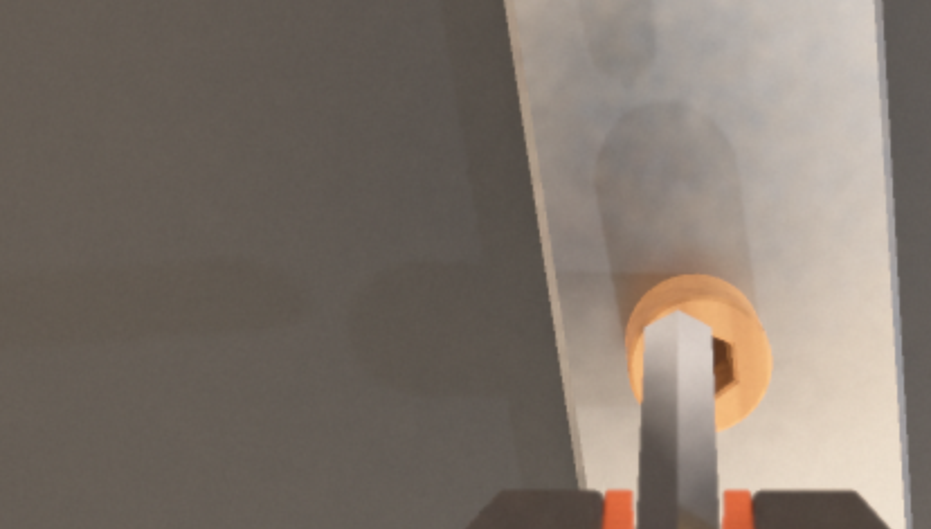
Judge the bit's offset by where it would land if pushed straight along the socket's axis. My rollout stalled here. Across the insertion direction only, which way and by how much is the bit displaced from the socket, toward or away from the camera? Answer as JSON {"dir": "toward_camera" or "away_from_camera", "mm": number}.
{"dir": "toward_camera", "mm": 4.0}
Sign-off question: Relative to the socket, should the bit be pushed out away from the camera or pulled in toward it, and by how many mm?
Out away from the camera, 4.0 mm
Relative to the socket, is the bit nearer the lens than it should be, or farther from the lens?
Nearer
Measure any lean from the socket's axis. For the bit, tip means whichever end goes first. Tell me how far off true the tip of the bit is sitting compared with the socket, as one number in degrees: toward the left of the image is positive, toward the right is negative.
-6.3°
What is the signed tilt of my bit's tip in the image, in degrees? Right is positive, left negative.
6.3°
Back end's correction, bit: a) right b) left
a
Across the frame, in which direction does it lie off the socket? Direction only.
left
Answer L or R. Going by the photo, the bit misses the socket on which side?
L
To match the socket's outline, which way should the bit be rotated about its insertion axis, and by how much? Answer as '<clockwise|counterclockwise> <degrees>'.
counterclockwise 6.2
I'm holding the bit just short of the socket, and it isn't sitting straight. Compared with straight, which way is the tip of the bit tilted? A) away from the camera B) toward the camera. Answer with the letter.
B
